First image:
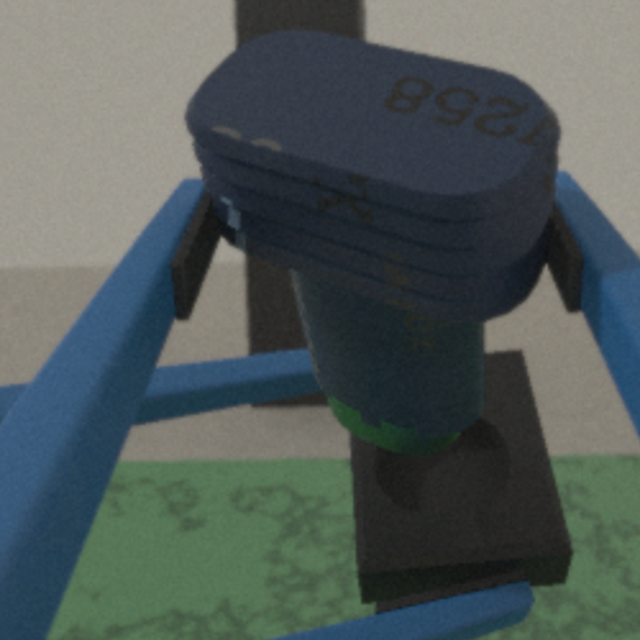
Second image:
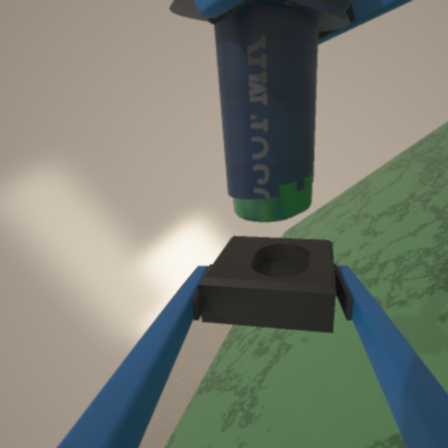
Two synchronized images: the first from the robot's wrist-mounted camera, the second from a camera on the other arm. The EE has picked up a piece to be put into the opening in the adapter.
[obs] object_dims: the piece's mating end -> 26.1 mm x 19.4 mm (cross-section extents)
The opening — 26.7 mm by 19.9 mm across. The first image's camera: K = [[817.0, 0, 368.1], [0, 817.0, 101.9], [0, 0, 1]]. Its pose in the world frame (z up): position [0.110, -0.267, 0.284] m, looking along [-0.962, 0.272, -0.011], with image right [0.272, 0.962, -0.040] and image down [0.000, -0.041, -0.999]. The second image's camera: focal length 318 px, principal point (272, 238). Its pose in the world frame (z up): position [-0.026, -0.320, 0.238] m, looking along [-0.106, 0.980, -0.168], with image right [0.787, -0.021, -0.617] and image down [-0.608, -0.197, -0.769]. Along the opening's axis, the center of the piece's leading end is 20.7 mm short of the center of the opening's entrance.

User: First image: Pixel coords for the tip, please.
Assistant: (398, 399)
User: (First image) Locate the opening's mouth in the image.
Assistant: (442, 460)
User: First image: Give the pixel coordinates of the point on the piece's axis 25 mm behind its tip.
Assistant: (388, 315)
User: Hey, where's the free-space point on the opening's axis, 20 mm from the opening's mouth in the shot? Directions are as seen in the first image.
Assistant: (442, 404)
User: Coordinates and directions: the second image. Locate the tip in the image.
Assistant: (273, 208)
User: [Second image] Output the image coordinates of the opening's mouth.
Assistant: (281, 258)
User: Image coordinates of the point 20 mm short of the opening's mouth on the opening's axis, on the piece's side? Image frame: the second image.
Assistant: (281, 203)
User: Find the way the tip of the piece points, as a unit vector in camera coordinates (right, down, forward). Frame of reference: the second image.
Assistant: [0.02, 0.91, 0.41]
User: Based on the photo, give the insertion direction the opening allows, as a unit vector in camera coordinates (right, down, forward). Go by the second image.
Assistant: [0.01, 0.93, 0.38]
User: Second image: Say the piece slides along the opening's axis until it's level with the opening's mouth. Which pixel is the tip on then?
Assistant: (274, 268)
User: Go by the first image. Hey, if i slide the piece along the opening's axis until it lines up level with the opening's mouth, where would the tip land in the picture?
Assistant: (401, 457)
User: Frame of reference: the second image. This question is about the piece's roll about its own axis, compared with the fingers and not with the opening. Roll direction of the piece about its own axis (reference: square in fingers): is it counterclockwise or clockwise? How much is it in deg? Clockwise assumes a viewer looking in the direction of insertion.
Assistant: 27 degrees clockwise
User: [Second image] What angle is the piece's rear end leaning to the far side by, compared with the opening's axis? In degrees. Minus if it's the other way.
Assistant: -2
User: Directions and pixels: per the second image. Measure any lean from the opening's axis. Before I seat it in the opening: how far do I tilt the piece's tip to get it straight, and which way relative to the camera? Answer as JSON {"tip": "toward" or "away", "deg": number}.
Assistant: {"tip": "toward", "deg": 2}
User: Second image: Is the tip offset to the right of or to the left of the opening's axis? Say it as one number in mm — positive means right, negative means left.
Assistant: -2.4
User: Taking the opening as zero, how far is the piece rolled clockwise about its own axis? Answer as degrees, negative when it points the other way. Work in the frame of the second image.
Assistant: 30
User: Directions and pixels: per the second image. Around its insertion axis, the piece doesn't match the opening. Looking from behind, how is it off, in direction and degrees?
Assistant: Clockwise by 30°
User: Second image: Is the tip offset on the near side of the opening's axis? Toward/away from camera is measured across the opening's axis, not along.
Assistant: Yes
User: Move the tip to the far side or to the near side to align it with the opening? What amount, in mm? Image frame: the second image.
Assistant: 7.6 mm to the far side
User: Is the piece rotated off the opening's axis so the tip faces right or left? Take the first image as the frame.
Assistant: Right
